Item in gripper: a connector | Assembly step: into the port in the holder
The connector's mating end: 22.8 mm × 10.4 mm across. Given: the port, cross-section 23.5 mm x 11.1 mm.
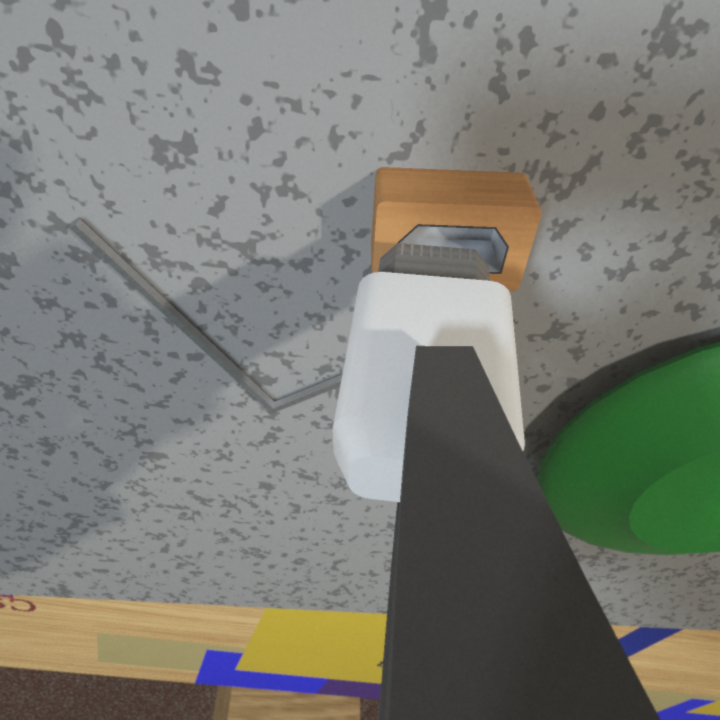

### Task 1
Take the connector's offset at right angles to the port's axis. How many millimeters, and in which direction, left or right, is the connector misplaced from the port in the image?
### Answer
4.5 mm, left
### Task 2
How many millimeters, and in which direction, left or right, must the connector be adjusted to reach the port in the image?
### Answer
4.5 mm, right
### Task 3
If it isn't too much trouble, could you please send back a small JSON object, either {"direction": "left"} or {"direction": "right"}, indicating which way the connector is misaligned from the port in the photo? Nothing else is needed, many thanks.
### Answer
{"direction": "left"}
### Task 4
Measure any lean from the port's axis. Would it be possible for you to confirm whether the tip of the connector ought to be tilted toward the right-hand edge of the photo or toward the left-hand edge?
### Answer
It ought to be tilted toward the left-hand edge.
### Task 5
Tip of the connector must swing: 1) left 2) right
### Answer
1
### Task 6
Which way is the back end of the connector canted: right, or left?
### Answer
It's canted left.
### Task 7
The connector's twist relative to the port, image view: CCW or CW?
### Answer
CCW
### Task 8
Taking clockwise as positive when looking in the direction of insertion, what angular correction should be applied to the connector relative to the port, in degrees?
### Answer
2°
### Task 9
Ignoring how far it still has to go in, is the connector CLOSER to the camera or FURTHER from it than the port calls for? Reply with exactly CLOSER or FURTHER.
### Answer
CLOSER
